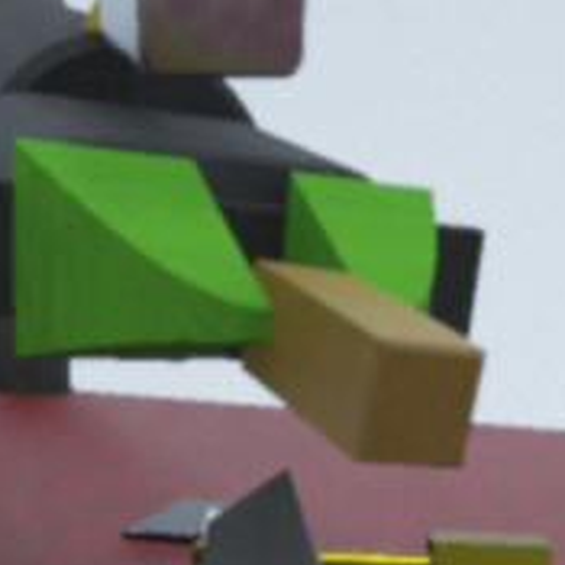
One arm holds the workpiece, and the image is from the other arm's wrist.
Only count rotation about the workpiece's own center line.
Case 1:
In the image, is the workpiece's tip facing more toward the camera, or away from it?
Toward
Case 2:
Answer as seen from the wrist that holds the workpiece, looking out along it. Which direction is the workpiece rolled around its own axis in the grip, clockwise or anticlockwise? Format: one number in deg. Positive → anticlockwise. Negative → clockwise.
3.8
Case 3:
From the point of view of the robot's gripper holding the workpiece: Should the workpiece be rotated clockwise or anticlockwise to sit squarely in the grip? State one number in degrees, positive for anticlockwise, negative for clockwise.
-3.8
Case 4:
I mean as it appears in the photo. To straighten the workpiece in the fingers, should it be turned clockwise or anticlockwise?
Anticlockwise
